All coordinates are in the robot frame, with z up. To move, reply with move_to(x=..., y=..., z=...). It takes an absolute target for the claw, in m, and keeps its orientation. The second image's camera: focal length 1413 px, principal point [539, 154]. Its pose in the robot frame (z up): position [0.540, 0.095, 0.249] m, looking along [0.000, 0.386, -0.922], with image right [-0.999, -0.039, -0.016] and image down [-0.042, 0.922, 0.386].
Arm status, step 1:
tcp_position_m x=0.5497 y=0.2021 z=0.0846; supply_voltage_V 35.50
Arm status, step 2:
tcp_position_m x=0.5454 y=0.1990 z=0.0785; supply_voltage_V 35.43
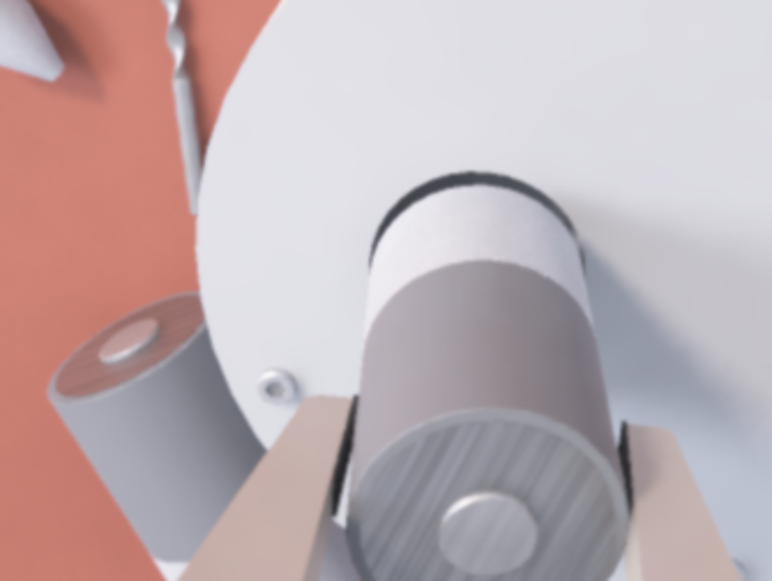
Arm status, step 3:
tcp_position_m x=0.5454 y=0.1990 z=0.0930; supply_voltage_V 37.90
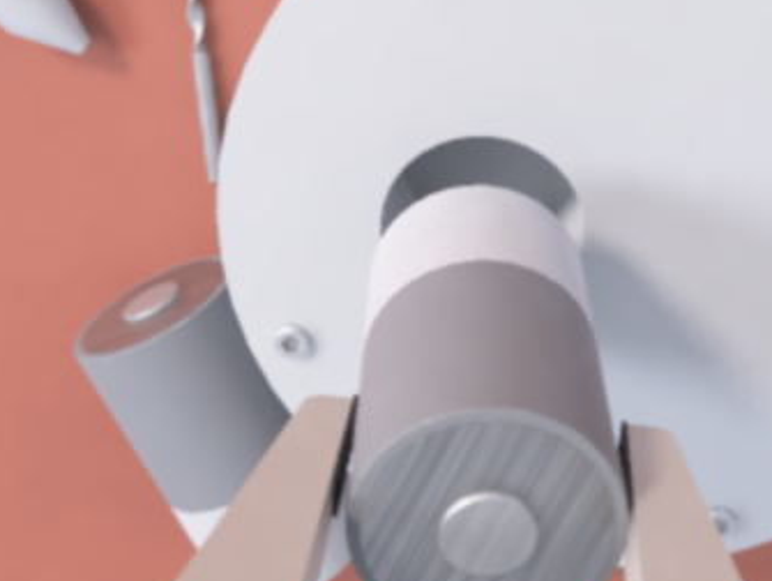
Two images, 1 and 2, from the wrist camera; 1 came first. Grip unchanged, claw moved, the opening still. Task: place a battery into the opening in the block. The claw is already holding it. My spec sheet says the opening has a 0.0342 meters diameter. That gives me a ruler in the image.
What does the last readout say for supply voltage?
37.90 V
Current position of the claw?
x=0.5454 y=0.1990 z=0.0930
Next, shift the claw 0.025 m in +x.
move_to(x=0.5704, y=0.1990, z=0.0930)
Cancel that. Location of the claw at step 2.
x=0.5454 y=0.1990 z=0.0785
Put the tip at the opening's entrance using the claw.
move_to(x=0.5455, y=0.1985, z=0.0760)
